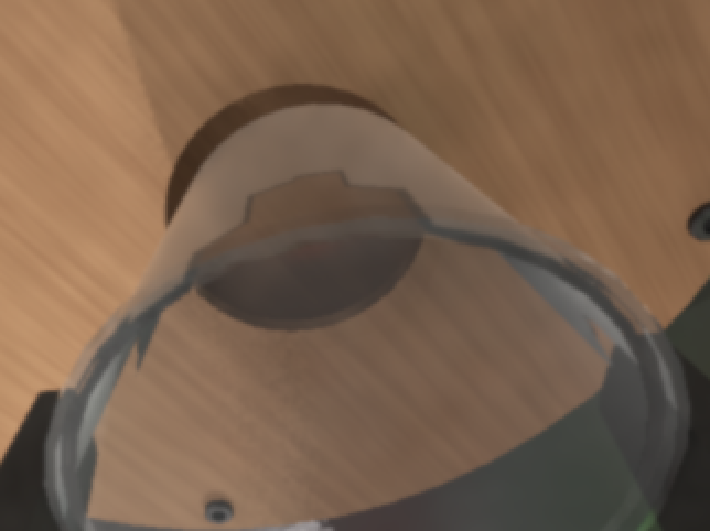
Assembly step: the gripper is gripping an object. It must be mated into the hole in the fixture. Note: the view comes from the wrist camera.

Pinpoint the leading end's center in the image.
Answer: (313, 242)
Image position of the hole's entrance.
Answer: (296, 222)
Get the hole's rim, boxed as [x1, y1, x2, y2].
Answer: [165, 84, 428, 331]
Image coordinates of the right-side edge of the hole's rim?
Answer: (429, 198)
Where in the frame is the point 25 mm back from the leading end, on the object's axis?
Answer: (330, 335)
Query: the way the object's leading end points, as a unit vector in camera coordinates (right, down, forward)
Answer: [-0.01, -0.64, 0.77]
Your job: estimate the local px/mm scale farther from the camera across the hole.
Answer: 5.6
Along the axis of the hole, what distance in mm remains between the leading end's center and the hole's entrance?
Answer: 9.9 mm
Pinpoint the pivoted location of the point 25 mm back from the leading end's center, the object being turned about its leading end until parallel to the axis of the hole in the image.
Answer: (330, 335)
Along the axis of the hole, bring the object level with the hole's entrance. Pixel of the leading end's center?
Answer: (308, 214)
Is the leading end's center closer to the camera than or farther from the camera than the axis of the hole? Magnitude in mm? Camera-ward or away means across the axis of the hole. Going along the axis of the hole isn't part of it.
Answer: 1.0 mm closer
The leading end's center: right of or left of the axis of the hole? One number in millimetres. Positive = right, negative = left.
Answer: 2.2
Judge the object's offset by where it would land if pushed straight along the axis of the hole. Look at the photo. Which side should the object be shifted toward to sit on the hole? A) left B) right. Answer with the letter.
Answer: A
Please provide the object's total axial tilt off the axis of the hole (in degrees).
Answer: 0
